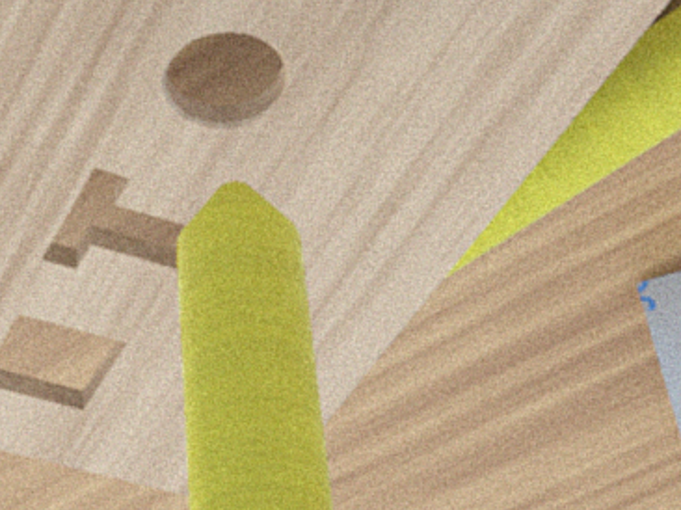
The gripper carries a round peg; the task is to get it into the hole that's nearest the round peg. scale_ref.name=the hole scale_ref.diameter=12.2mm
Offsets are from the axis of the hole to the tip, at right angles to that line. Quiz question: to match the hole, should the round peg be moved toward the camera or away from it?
Toward it
